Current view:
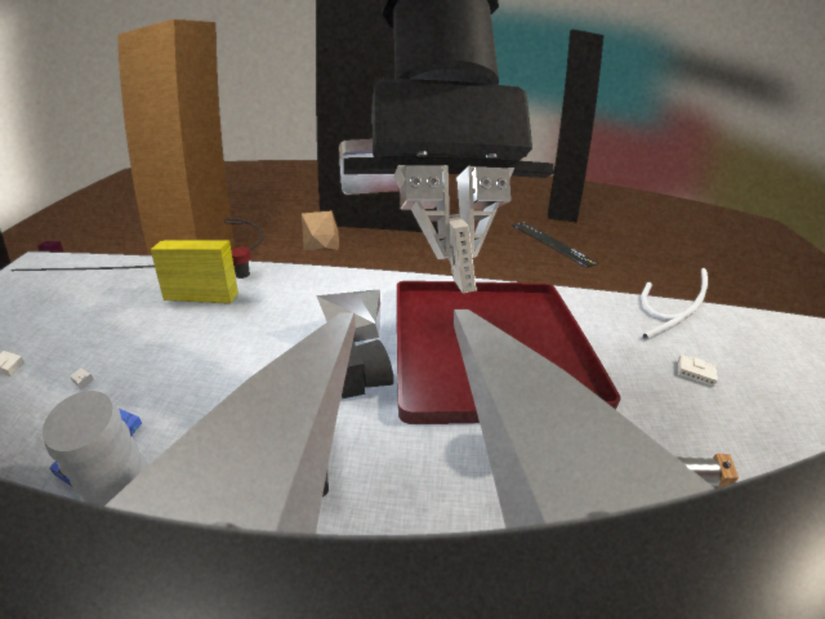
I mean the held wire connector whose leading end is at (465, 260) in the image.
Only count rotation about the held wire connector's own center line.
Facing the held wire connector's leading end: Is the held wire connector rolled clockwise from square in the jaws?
No
